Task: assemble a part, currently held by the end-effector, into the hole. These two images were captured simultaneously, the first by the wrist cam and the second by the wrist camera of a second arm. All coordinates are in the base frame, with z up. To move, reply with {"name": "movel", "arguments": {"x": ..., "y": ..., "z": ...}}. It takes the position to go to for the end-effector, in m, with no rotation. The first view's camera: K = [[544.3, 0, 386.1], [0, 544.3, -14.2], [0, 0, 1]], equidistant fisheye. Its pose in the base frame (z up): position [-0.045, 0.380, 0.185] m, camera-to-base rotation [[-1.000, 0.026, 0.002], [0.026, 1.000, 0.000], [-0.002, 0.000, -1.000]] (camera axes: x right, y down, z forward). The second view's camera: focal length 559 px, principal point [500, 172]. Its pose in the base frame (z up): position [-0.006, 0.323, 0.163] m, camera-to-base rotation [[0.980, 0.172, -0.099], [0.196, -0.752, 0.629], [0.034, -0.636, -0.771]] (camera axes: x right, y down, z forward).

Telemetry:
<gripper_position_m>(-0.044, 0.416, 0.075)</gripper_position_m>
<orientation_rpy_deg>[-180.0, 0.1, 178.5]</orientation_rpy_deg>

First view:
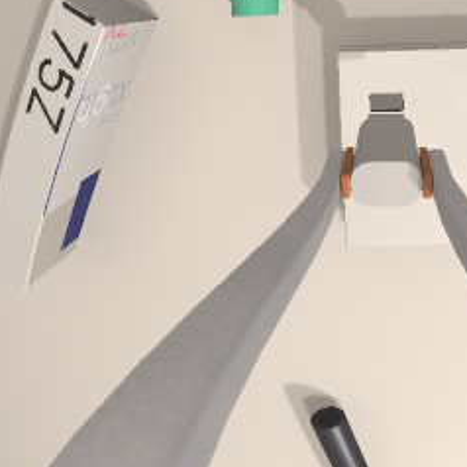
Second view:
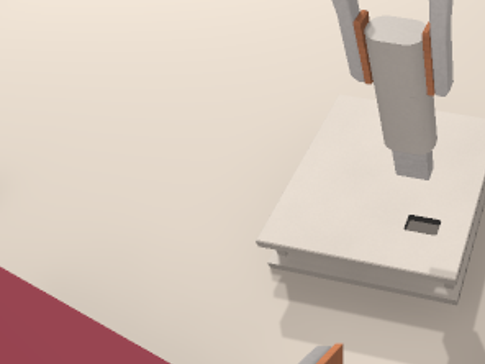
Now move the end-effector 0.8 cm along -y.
{"name": "movel", "arguments": {"x": -0.044, "y": 0.408, "z": 0.075}}
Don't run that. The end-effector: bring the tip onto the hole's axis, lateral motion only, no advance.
{"name": "movel", "arguments": {"x": -0.044, "y": 0.416, "z": 0.075}}
